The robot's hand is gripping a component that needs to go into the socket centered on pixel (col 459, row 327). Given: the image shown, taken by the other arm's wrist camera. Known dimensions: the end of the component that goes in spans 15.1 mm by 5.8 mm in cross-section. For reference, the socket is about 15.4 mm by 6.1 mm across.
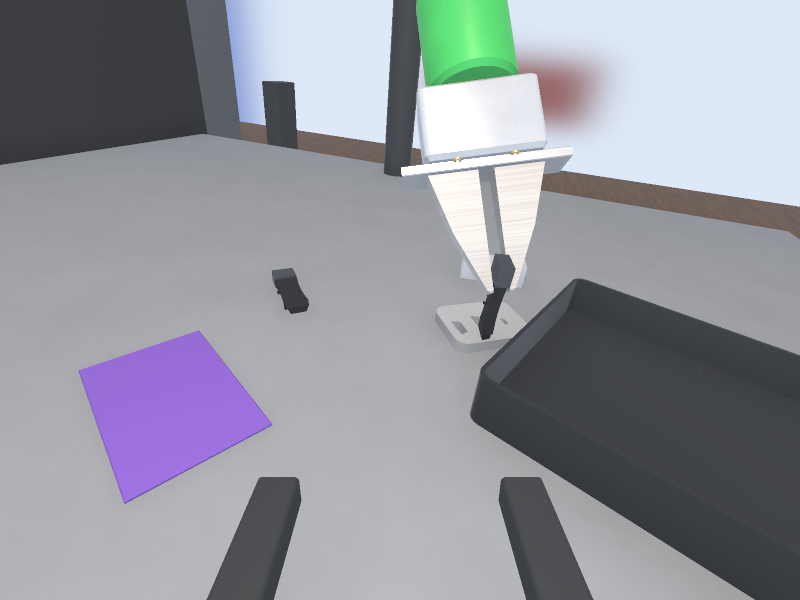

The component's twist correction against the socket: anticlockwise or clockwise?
The twist correction is anticlockwise.

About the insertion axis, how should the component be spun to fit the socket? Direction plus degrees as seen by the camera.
CCW 17°

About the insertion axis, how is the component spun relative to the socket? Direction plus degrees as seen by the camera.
CW 17°

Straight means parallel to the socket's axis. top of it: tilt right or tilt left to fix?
left

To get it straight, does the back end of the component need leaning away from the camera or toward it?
Away from the camera

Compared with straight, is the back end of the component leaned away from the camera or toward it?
Toward the camera

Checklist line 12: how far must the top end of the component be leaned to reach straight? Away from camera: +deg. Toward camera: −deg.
5°

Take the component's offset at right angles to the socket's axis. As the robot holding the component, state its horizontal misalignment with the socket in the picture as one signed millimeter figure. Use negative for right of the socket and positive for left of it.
-16.0 mm

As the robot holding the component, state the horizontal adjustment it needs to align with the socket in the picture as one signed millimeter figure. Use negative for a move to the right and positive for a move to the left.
+16.0 mm
